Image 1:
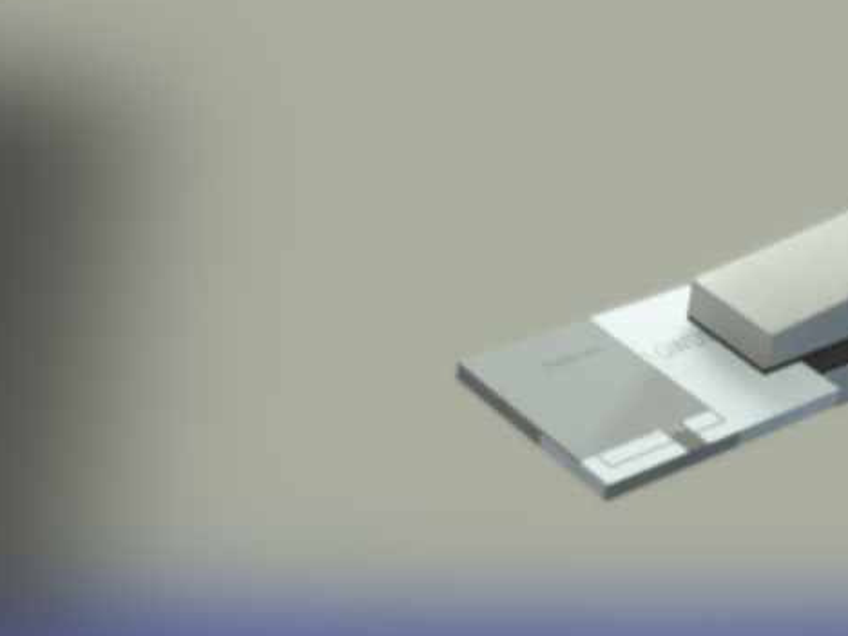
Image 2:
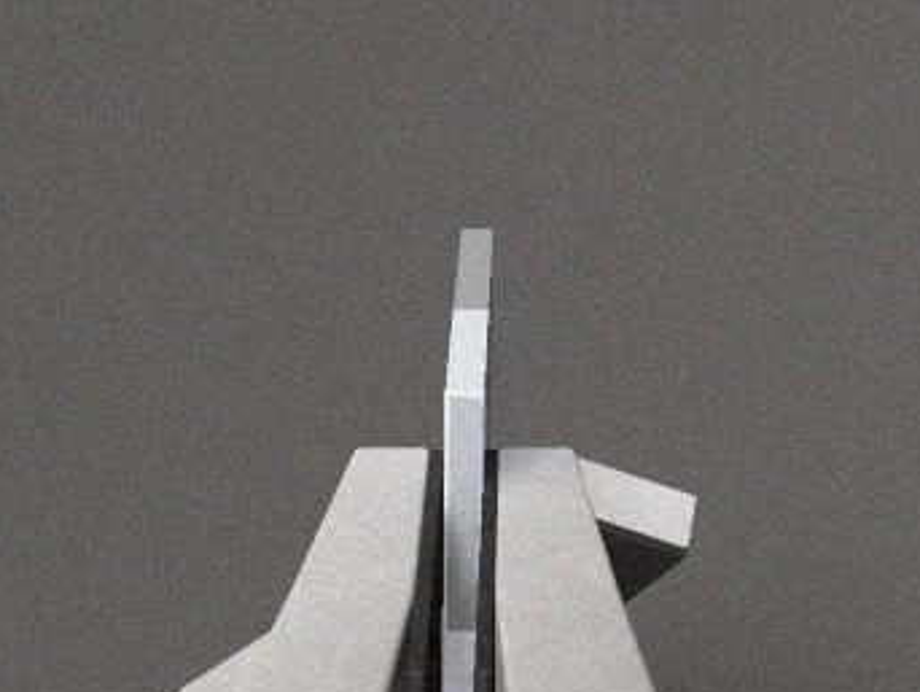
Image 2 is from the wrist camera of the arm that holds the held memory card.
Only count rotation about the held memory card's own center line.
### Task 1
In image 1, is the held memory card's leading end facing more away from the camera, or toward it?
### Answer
Toward
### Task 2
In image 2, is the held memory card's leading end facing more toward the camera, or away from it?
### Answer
Away
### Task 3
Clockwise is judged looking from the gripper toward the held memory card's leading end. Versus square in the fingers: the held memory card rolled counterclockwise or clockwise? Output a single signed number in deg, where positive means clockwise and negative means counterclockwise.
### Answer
1
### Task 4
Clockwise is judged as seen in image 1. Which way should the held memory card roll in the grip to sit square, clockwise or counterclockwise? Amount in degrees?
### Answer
1° clockwise
